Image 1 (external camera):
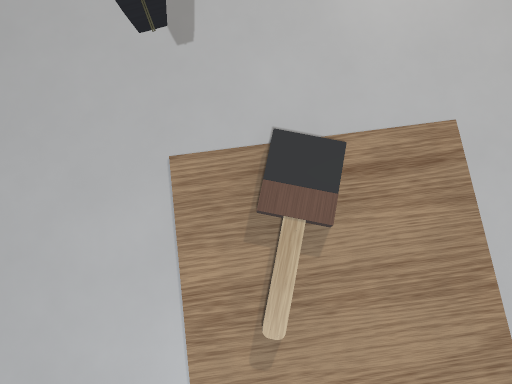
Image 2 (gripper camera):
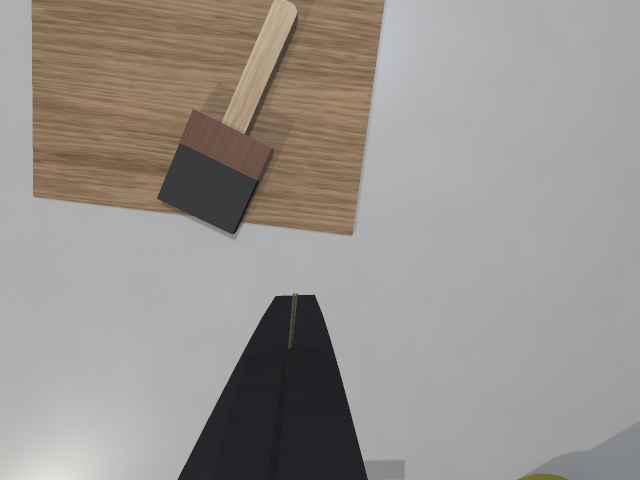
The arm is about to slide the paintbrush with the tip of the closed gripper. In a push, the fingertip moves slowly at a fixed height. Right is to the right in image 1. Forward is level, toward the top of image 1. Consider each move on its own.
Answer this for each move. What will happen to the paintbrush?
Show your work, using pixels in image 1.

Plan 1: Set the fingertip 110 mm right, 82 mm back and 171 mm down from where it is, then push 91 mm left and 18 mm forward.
Center of mass: (295, 209)
Path: (339, 248) to (225, 225)
Looking along the push, its line passes 24 mm left of the center of mass.
Pushing on the left turns it clockwise.
Answer: It slides, and turns clockwise by about 50° (seen from above).

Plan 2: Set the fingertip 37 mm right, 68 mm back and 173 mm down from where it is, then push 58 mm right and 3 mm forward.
Center of mass: (295, 209)
Path: (247, 230) to (320, 226)
Looking along the push, its line passes 15 mm right of the center of mass.
Pushing on the right turns it counterclockwise.
Answer: It slides, and turns counterclockwise by about 25° (seen from above).

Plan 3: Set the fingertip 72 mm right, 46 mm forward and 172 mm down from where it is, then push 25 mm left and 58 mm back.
Center of mass: (295, 209)
Path: (289, 98) to (261, 162)
Looking along the push, its line passes 41 mm right of the center of mass.
Pushing on the right turns it counterclockwise.
Answer: It slides, and turns counterclockwise by about 20° (seen from above).

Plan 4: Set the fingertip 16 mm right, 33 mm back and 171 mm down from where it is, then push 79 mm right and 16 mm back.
Center of mass: (295, 209)
Path: (222, 187) to (319, 206)
Looking along the push, its line passes 5 mm left of the center of mass.
Pushing on the left turns it clockwise.
Answer: It slides, and turns clockwise by about 15° (seen from above).

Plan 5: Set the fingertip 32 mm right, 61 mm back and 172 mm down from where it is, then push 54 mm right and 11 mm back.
Center of mass: (295, 209)
Path: (241, 222) to (309, 235)
Looking along the push, its line passes 19 mm right of the center of mass.
Pushing on the right turns it counterclockwise.
Answer: It slides, and turns counterclockwise by about 25° (seen from above).

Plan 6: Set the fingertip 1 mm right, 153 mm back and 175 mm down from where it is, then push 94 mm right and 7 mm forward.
Center of mass: (295, 209)
Path: (200, 342) to (323, 333)
Looking along the push, its line passes 97 mm right of the center of mass.
Pushing on the right turns it counterclockwise.
Answer: It slides, and turns counterclockwise by about 25° (seen from above).
